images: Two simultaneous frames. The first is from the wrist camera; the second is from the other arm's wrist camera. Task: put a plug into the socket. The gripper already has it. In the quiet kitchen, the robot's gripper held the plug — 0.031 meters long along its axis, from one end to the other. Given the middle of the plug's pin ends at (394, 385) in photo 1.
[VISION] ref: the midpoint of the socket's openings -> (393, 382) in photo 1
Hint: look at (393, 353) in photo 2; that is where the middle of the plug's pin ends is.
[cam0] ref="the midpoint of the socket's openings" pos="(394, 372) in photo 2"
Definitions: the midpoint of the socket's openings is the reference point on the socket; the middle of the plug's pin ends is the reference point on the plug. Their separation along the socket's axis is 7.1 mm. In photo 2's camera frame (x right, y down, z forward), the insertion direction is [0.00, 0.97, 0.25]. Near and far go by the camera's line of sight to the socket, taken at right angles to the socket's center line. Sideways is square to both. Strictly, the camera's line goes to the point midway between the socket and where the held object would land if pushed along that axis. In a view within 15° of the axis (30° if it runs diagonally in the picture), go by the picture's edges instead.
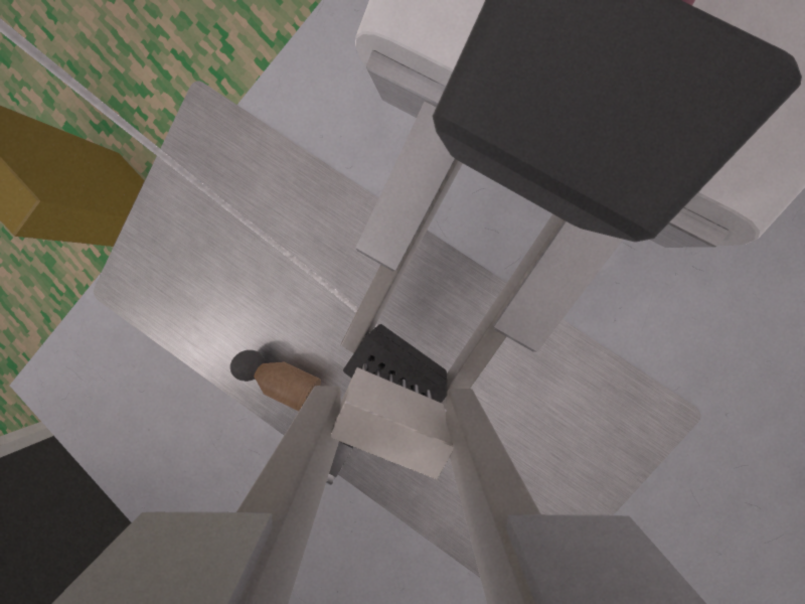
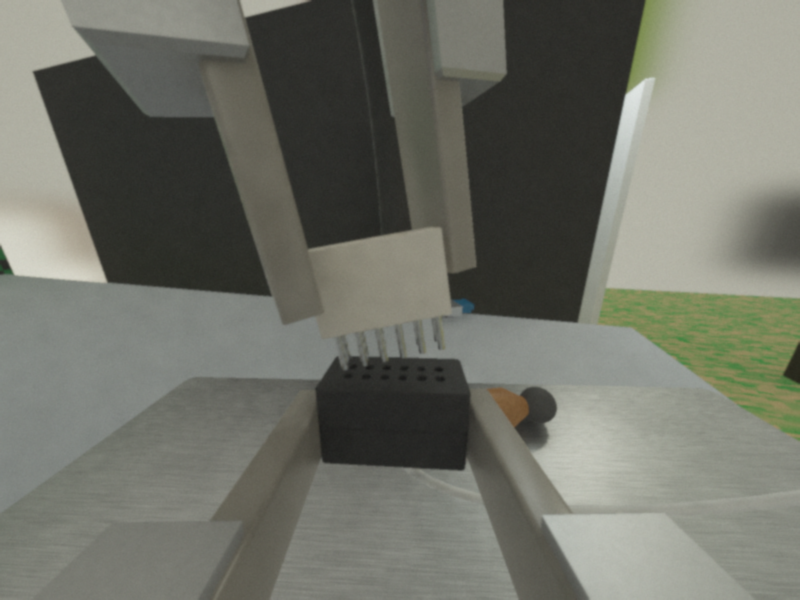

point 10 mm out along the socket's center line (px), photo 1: (389, 393)
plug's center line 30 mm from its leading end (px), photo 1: (392, 440)
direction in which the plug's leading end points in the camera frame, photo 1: [-0.02, -0.18, 0.98]
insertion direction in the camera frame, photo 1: [0.15, -0.12, 0.98]
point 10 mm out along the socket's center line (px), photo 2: (394, 339)
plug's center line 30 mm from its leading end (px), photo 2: (371, 241)
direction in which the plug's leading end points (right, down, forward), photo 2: [0.17, 0.94, 0.28]
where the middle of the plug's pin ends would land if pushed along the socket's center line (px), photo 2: (393, 376)
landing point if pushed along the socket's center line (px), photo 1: (397, 377)
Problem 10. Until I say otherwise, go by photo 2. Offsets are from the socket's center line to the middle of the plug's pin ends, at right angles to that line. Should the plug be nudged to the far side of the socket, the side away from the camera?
Yes
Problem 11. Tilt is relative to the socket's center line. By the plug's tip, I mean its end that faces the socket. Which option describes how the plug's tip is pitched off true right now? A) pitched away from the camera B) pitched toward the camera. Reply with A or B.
A
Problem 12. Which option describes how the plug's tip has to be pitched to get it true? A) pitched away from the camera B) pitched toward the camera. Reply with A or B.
B
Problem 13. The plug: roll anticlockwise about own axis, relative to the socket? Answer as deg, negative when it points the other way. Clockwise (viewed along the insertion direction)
9
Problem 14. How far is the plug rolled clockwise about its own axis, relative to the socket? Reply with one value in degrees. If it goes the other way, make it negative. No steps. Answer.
-9
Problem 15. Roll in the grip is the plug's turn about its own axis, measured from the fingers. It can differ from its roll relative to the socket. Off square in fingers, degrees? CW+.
+23°
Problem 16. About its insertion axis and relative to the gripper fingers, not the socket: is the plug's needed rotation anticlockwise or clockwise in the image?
anticlockwise
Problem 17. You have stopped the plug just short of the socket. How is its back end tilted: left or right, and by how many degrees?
Left, 10°
